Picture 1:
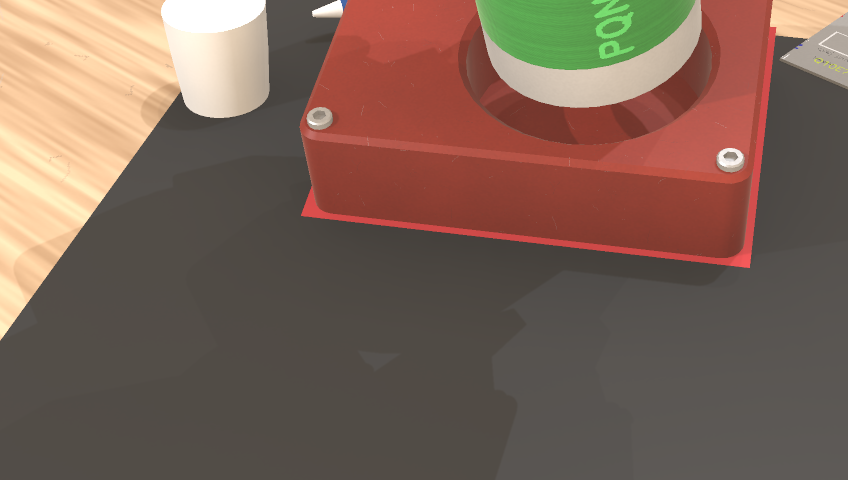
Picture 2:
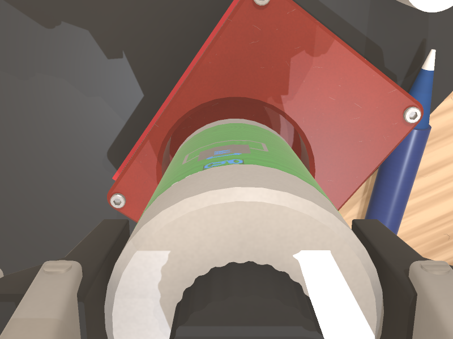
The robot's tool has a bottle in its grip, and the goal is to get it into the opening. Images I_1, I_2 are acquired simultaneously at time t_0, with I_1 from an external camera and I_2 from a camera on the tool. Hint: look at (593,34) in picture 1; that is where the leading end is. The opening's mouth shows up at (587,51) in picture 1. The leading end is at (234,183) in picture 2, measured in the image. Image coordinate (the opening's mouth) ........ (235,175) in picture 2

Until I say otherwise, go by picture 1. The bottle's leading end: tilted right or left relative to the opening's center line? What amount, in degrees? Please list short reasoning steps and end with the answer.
Leading end at (593,34)
10 mm back along its center line: (589,5)
If it were straight, that would be at (593,3)
The difference has a component of 4.6 px left
At about 4.07 px/mm, that's 4.6 / 4.07 = 1.1 mm
Its back end leans asin(1.1 / 10) = 6° that way, so its leading end points right
So: right, 6°
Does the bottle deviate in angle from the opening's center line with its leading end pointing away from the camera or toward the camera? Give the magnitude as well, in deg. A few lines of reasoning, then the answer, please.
Leading end at (593,34)
10 mm back along its center line: (589,5)
If it were straight, that would be at (593,3)
The difference has a component of 1.1 px toward the camera
At about 2.66 px/mm, that's 1.1 / 2.66 = 0.4 mm
Its back end leans asin(0.4 / 10) = 2° that way, so its leading end points away from the camera
So: away, 2°
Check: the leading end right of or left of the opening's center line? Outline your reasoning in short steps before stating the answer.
Leading end at (593,34), opening at (587,51)
Gap along the axis ≈ 5.4 mm
Pushed straight in, it lands at (593,50)
Its miss has a component of 5.8 px right
Scale that way ≈ 3.94 px/mm
Offset = 5.8 / 3.94 = 1.5 mm
So: right
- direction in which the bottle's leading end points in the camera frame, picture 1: [0.20, 0.61, 0.76]
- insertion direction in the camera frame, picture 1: [0.09, 0.65, 0.76]
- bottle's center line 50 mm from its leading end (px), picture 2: (237,228)
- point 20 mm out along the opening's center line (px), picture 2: (235,194)
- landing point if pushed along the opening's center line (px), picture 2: (234,178)
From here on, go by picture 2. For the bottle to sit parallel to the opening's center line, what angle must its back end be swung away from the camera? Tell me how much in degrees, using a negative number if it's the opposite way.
+7
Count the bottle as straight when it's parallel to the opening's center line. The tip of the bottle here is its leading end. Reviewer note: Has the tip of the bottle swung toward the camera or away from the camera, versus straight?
The tip has swung 7° away from the camera.
